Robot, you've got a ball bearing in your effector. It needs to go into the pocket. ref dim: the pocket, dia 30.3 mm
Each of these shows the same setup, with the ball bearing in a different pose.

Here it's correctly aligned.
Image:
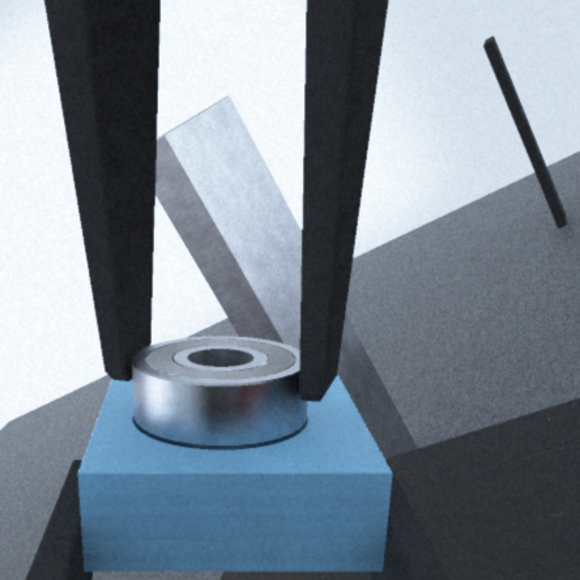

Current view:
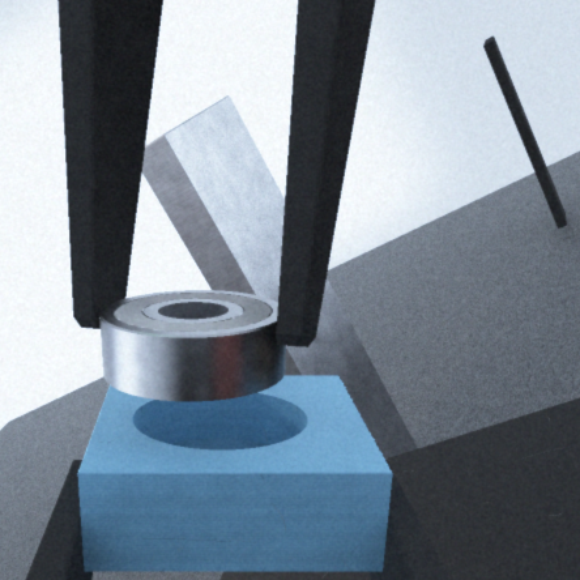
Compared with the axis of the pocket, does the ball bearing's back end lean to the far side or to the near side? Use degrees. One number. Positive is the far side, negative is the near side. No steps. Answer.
-2
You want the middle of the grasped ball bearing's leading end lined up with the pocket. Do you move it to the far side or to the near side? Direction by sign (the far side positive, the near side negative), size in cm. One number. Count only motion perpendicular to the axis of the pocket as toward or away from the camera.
0.36
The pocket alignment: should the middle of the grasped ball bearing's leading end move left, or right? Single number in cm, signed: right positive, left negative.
0.44
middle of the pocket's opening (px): x=220, y=416

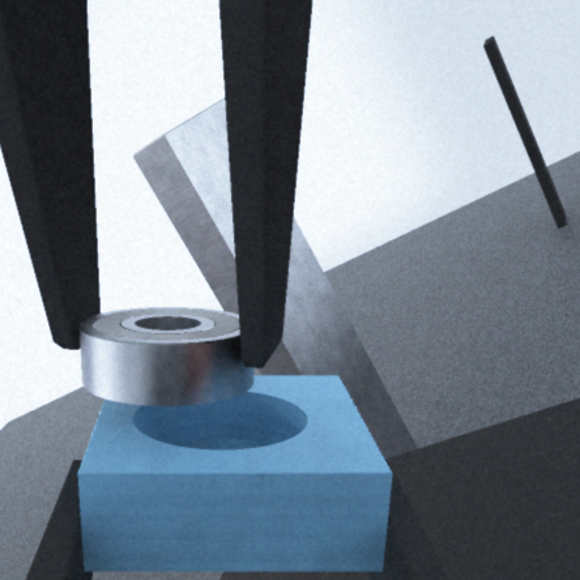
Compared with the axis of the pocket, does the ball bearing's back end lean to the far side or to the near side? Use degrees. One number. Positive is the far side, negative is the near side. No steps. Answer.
1
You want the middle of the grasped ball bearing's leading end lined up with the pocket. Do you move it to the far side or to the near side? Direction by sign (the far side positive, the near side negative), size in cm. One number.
-0.31
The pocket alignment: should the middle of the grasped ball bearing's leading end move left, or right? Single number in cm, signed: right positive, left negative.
0.90
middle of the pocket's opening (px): x=220, y=416

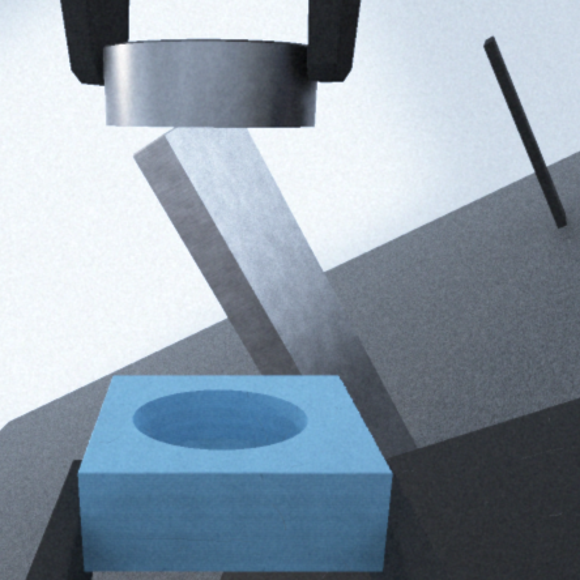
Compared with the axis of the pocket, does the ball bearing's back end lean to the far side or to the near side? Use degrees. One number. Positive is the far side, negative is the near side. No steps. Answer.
-1
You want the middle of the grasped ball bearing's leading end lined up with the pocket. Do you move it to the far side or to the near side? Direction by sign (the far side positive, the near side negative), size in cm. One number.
0.62
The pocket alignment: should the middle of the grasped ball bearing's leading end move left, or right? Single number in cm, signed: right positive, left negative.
0.18
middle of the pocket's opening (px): x=220, y=416

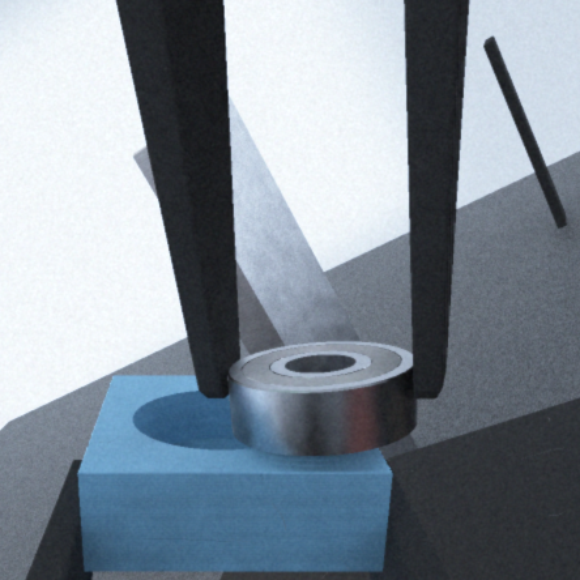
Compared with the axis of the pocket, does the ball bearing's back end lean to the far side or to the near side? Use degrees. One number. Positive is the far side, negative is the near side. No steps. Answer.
1
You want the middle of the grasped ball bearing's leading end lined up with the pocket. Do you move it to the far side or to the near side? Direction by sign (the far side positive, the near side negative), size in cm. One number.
0.61
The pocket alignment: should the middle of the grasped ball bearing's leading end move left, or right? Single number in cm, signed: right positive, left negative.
-1.74
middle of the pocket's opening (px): x=220, y=416

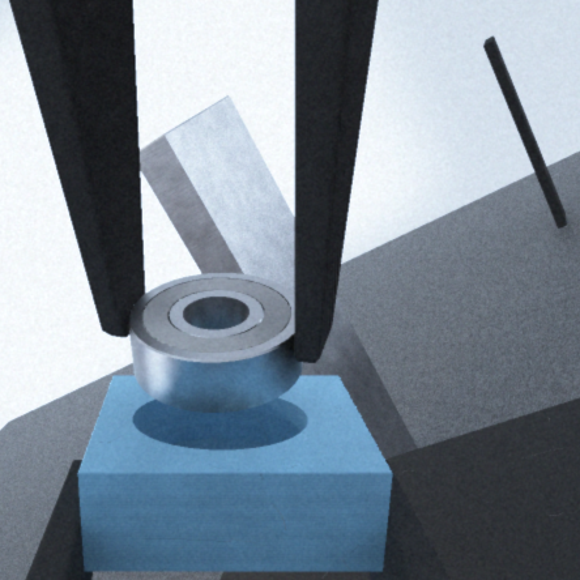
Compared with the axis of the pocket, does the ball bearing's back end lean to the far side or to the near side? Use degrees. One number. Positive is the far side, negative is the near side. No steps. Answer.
-17
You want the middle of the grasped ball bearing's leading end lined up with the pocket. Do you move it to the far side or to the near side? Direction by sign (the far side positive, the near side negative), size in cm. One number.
-0.59
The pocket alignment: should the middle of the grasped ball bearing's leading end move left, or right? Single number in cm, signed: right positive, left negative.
0.04
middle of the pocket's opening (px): x=220, y=416

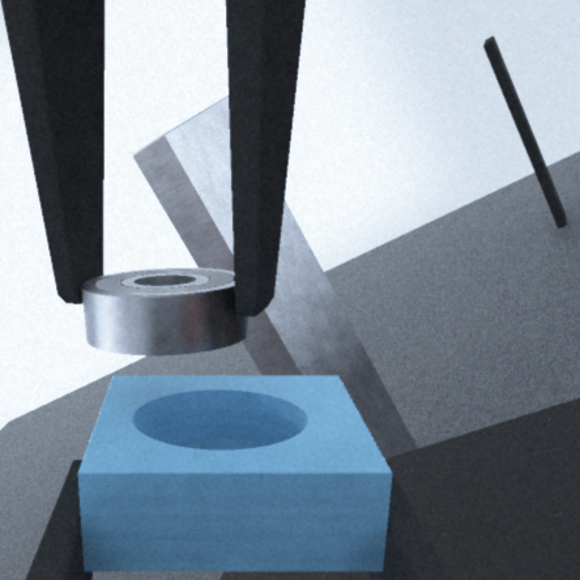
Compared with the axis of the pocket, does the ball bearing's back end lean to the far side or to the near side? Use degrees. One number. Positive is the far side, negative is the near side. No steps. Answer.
1
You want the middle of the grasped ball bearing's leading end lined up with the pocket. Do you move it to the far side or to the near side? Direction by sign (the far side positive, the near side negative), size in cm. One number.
-1.39
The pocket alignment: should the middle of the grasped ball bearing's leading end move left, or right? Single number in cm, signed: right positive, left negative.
0.93
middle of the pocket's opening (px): x=220, y=416

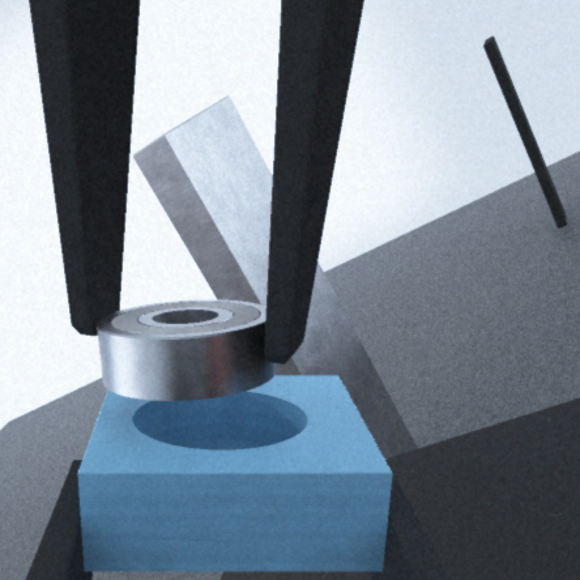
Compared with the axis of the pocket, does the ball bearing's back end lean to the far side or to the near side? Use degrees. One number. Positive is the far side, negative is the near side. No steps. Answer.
1
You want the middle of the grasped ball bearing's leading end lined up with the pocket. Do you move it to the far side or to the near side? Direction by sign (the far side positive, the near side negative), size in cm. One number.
-0.20
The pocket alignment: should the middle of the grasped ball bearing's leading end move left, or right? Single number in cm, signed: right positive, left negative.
0.54
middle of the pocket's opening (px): x=220, y=416
